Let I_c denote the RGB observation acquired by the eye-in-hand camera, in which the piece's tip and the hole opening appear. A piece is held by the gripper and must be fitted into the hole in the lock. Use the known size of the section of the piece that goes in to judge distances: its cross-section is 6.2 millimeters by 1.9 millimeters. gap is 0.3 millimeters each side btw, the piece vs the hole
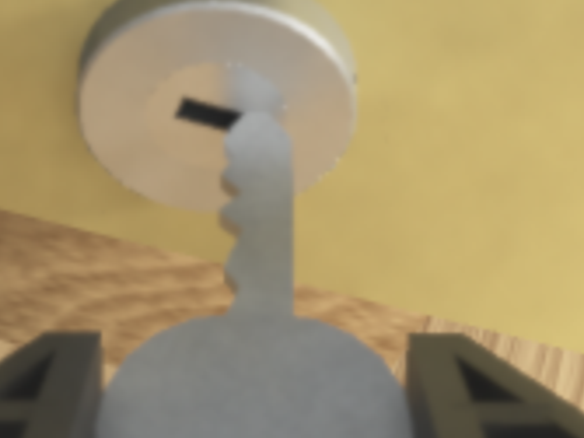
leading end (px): (256, 120)
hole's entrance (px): (216, 116)
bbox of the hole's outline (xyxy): [173, 95, 258, 137]
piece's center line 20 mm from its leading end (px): (254, 306)
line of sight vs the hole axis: 43°
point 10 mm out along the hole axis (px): (213, 200)
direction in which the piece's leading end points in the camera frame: [0.01, -0.83, 0.56]

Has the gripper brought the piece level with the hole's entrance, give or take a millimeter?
yes
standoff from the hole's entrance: 0 mm

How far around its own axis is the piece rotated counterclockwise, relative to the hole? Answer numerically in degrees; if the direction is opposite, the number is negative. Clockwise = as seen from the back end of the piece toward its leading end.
20

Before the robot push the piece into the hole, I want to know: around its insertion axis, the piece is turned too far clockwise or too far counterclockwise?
Too far counterclockwise

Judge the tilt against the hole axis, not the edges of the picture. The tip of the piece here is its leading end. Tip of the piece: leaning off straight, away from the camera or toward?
Toward

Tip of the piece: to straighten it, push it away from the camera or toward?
Away

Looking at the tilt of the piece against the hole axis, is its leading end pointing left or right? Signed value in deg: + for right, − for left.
0

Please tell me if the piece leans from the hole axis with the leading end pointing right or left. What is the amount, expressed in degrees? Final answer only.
0°
